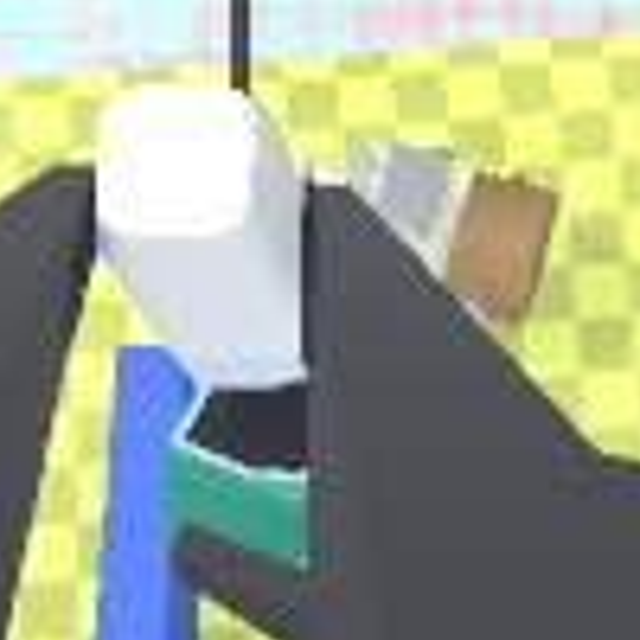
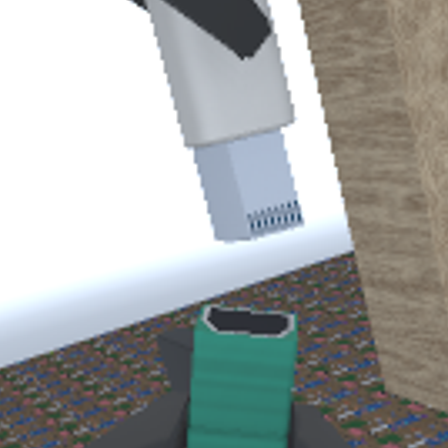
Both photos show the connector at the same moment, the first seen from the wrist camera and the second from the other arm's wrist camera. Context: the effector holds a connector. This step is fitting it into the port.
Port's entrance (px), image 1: [263, 417]
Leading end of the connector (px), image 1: [263, 329]
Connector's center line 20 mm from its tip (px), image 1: [230, 267]
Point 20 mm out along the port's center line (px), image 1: [275, 318]
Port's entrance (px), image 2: [248, 322]
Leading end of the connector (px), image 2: [264, 232]
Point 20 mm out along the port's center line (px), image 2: [259, 201]
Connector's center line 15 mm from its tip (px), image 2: [241, 138]
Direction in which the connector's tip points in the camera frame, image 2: [0.22, 0.93, 0.30]
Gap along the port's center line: 14.9 mm
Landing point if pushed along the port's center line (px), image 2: [256, 320]
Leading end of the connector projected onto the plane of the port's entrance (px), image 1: [255, 402]
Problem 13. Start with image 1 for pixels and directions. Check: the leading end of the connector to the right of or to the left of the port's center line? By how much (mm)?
Left, 1.2 mm
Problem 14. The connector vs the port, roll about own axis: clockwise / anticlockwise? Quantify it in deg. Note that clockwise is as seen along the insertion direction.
Anticlockwise, 21.7°
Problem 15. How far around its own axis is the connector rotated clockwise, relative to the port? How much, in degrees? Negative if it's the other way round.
-21.7
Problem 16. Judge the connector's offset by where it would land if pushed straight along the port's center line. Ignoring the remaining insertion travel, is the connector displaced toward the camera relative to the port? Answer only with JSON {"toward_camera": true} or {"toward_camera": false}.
{"toward_camera": false}
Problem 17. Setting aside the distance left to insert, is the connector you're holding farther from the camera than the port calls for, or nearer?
Farther
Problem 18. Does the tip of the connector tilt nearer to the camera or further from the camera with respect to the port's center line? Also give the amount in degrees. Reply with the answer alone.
Further, 17.1°
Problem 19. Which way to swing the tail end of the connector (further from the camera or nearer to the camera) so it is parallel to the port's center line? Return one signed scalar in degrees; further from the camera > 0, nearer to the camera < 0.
17.1
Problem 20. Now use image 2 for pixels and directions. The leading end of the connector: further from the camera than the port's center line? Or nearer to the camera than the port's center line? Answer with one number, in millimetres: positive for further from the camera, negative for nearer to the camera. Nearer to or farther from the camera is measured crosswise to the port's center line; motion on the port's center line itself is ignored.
1.7
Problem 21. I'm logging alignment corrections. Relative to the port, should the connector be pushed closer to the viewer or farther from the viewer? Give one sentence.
It should be pushed closer to the viewer.
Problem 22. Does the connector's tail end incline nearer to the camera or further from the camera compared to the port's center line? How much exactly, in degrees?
Further, 5.2°
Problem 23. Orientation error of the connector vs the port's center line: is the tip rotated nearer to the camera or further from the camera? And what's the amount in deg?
Nearer, 5.2°
